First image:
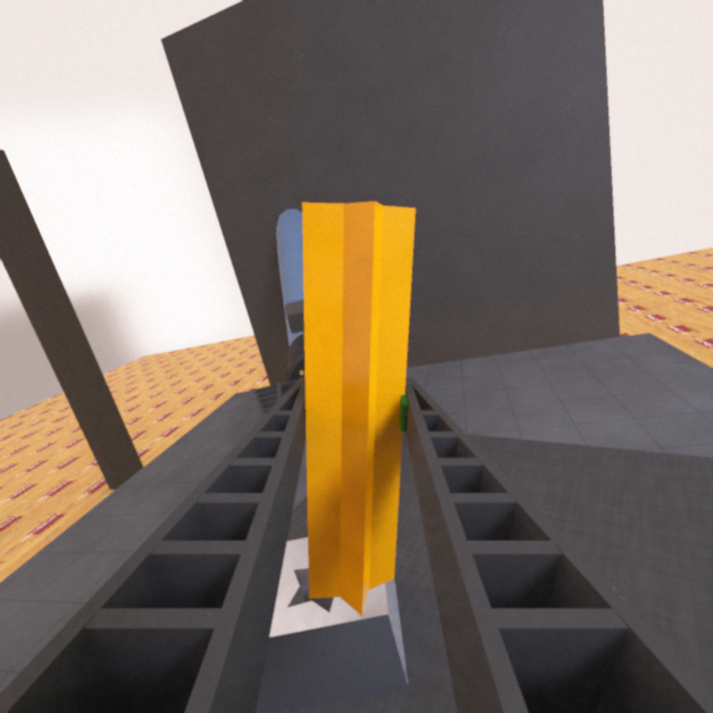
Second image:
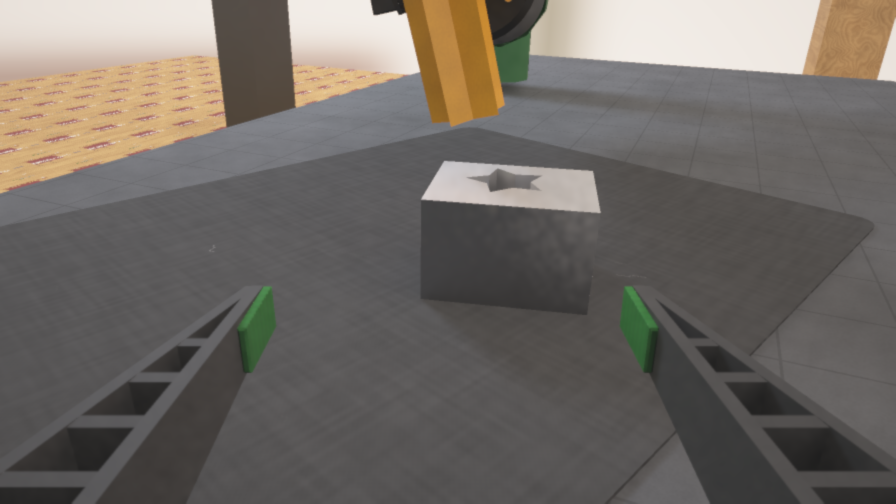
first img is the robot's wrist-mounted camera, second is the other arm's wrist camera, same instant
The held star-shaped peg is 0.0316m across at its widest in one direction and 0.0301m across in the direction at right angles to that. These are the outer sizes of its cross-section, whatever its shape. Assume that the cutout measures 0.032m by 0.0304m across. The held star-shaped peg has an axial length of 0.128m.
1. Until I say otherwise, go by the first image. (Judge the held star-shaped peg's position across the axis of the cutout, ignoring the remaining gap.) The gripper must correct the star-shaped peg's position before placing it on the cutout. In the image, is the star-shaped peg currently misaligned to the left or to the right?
To the right
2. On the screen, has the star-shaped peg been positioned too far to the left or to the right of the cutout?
It has been positioned too far to the right.
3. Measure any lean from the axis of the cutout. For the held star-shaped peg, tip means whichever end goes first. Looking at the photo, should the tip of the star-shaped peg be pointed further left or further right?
It should be pointed further right.
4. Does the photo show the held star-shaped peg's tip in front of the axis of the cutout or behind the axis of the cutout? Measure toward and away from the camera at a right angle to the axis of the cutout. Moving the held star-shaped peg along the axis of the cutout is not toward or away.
In front
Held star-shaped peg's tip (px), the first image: (349, 577)
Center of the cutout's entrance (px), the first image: (320, 581)
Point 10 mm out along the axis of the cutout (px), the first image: (314, 563)
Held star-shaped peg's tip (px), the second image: (470, 115)
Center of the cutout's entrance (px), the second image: (507, 180)
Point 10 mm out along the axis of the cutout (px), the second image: (508, 155)
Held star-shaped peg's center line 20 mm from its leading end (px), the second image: (459, 67)
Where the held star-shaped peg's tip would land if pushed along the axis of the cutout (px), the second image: (468, 163)
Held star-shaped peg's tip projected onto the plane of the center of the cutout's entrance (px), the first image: (361, 617)
